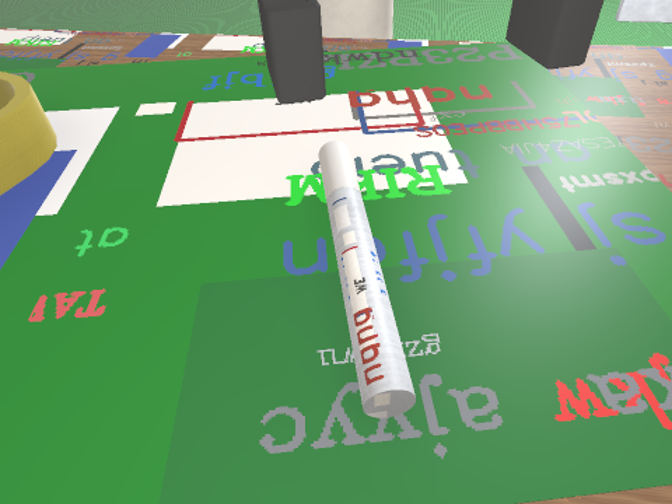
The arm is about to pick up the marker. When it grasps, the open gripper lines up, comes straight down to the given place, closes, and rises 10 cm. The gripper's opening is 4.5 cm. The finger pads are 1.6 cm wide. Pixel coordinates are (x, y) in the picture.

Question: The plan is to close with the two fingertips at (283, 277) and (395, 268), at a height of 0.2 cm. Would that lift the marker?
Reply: Yes.
